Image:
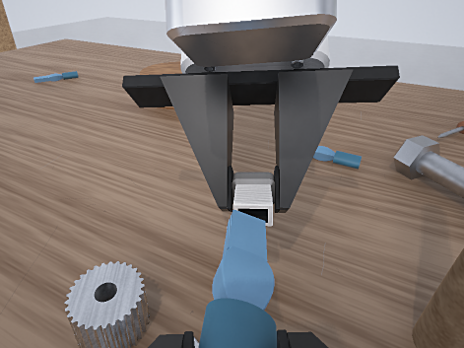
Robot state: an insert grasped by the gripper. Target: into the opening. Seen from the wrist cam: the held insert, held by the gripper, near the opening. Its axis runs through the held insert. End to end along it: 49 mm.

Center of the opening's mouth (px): x=252, y=215
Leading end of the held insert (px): x=246, y=221
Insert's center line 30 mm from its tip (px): x=241, y=309
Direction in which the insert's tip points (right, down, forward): [0.12, -0.32, 0.94]
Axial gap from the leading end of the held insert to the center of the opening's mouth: 19.3 mm
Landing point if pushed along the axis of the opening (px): x=248, y=187

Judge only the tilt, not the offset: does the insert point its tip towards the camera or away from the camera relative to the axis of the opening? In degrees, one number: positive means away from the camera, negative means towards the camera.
2

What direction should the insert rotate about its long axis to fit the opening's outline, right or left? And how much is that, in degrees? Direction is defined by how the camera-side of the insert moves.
Left, 22 deg

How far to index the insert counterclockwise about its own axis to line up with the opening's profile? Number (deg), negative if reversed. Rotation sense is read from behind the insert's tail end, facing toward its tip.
22

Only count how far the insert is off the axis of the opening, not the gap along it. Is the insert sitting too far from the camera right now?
No

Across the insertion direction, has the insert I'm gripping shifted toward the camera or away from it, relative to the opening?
It has shifted toward the camera.

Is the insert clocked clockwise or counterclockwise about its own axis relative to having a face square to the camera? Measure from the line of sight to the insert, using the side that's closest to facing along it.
Clockwise
